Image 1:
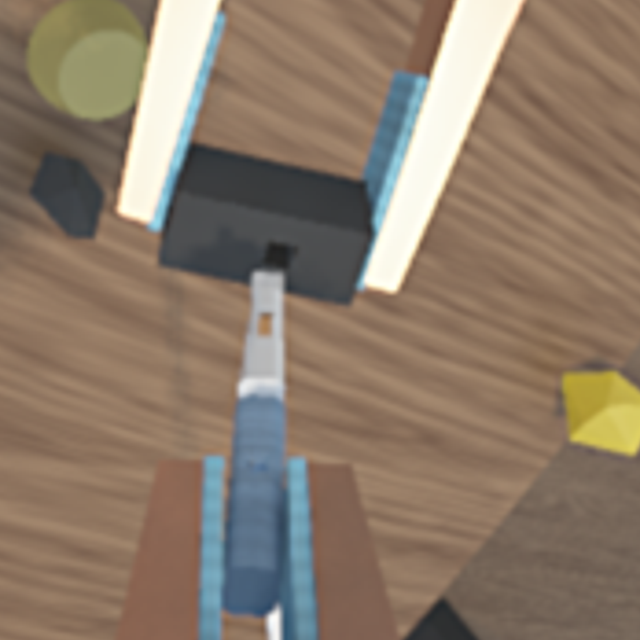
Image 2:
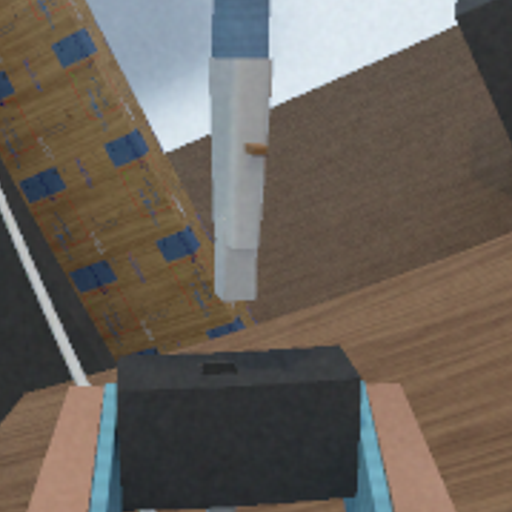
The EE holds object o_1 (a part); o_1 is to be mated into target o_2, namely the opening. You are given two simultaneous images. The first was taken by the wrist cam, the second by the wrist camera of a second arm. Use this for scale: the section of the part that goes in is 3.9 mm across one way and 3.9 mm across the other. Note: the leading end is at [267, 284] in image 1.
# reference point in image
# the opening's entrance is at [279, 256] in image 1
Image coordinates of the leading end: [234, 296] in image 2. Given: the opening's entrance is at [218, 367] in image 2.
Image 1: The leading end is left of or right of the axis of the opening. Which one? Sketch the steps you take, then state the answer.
Leading end at [267, 284], opening at [279, 256]
Gap along the axis ≈ 9.2 mm
Pushed straight in, it lands at [266, 248]
Its miss has a component of 12.5 px left
Scale that way ≈ 7.24 px/mm
Offset = 12.5 / 7.24 = 1.7 mm
So: Left

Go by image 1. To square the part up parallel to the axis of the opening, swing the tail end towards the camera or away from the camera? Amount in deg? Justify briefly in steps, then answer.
If it were straight, the part would be seen about 34° from end-on
It's seen about 33° from end-on
Its tail end leans 34 - 33 = 1° towards the camera, so its leading end points away from the camera
So: Away, 1 deg
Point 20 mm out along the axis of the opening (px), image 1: [282, 340]
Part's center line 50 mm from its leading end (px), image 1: [251, 559]
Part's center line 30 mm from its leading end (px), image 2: [240, 41]
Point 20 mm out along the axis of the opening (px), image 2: [214, 206]
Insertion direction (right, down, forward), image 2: [0.02, 1.00, -0.02]
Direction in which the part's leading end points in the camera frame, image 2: [-0.02, 1.00, -0.02]
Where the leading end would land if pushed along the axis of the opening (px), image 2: [235, 369]
